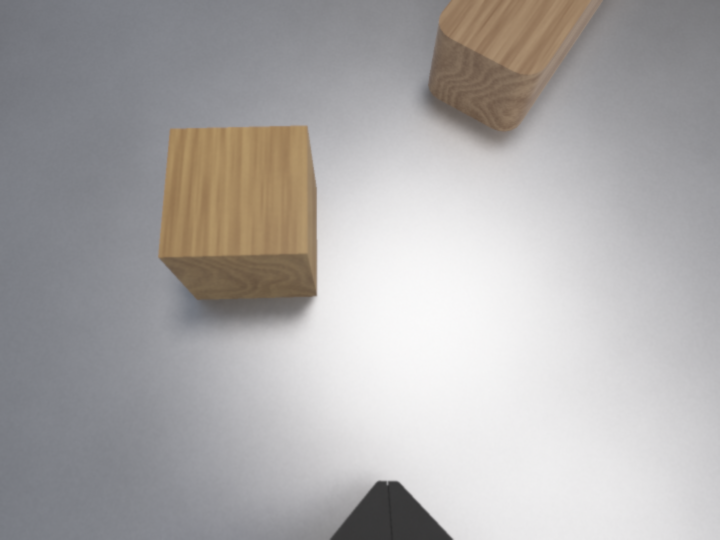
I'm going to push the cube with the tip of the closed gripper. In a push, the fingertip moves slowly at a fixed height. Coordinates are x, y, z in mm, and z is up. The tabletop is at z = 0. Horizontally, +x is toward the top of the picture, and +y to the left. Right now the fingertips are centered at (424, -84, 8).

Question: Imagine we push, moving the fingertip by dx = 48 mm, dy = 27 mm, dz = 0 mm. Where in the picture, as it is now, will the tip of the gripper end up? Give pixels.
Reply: (266, 267)

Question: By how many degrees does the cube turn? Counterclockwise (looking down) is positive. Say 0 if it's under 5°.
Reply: 0

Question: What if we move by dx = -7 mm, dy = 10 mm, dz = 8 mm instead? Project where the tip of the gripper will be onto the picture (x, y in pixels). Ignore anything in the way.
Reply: (335, 527)

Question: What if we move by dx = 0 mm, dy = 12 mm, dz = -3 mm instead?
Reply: (328, 488)
